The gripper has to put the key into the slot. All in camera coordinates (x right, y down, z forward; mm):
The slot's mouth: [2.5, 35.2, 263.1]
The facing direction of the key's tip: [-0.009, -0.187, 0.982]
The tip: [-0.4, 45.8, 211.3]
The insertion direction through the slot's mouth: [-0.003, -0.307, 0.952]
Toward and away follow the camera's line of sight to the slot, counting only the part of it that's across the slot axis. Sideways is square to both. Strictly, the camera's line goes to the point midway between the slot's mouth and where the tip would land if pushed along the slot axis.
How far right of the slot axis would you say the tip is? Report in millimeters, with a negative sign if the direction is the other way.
-3
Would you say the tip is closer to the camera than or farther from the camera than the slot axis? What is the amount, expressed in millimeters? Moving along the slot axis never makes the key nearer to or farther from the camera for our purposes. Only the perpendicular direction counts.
closer, 6 mm
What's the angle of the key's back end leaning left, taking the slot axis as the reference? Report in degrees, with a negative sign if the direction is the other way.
-0.5
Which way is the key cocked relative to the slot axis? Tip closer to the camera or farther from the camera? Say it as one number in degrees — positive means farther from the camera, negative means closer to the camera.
7.1
